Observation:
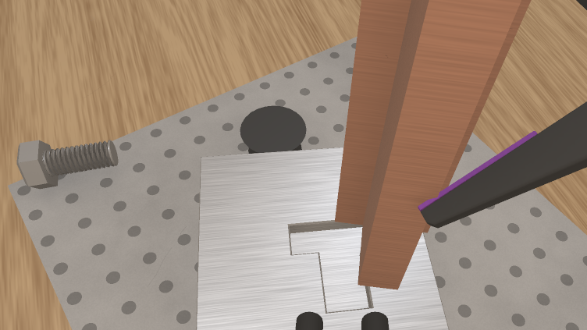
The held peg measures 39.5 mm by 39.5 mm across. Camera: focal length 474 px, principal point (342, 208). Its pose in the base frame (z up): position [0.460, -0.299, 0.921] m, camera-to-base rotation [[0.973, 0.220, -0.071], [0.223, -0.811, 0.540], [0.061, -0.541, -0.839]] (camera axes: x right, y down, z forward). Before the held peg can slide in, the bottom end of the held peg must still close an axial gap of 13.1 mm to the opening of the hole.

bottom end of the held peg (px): (380, 243)
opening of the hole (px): (342, 262)
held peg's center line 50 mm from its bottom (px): (402, 167)
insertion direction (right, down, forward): [-0.06, 0.54, 0.84]
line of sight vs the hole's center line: 27°
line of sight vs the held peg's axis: 31°
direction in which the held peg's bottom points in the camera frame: [-0.08, 0.55, 0.83]
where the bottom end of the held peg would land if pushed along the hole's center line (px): (376, 257)
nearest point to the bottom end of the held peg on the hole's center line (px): (344, 248)
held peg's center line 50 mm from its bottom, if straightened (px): (400, 169)
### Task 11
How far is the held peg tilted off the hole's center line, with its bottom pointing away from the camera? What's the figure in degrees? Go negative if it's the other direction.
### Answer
-1
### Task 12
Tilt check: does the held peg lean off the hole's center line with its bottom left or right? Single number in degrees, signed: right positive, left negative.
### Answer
-1
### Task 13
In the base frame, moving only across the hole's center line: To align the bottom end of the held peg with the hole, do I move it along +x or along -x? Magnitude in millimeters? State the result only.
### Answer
-x, 14 mm
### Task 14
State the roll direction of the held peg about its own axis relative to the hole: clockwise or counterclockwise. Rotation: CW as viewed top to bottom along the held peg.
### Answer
clockwise
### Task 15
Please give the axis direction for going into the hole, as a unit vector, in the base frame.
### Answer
[0.00, 0.00, -1.00]
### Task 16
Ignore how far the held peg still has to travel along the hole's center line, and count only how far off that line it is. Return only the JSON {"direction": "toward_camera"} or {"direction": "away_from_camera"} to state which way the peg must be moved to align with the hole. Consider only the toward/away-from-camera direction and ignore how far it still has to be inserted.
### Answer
{"direction": "toward_camera"}
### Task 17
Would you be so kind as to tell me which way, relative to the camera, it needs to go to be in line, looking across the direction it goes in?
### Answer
Toward the camera
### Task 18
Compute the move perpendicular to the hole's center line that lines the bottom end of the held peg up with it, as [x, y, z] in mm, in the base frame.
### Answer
[-13.8, -6.0, 0.0]
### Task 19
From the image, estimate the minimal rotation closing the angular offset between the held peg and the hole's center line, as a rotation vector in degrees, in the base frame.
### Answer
[1, -1, 0]
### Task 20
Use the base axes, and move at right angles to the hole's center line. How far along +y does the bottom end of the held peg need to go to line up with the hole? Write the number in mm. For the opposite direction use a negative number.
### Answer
-6
